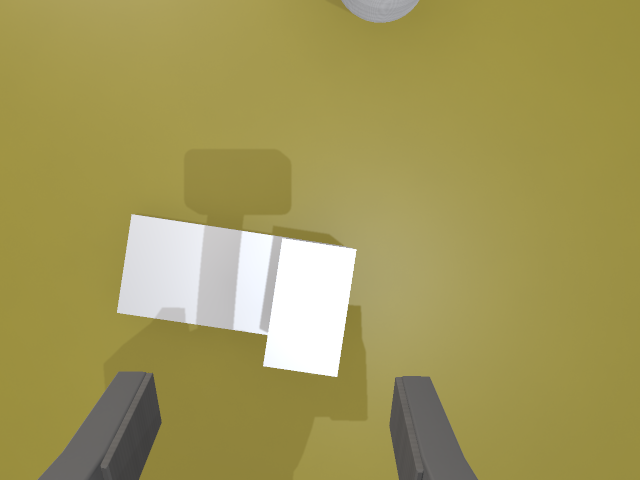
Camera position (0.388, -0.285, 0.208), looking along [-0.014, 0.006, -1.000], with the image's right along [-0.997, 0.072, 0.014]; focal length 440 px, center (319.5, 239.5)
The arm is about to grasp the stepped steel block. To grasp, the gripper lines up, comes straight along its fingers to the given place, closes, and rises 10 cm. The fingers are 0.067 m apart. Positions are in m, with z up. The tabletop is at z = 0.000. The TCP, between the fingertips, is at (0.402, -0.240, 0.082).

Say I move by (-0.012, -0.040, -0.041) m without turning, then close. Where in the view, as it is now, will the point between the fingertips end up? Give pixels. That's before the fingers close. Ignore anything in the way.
(309, 252)

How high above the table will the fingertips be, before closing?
0.041 m

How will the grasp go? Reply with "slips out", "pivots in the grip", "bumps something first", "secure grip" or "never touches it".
secure grip

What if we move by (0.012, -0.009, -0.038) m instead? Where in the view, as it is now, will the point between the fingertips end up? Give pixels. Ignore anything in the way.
(250, 341)

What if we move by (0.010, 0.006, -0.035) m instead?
(257, 384)
